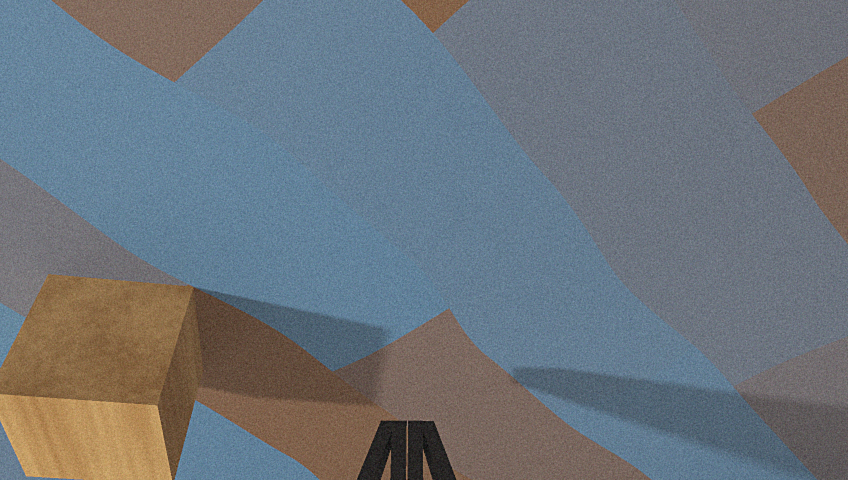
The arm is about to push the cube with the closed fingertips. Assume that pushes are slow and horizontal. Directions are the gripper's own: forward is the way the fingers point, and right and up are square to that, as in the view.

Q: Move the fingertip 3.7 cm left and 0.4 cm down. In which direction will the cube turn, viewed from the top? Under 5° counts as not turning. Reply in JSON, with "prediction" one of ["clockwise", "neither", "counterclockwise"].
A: {"prediction": "clockwise"}

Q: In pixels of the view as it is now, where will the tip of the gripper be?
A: [161, 439]
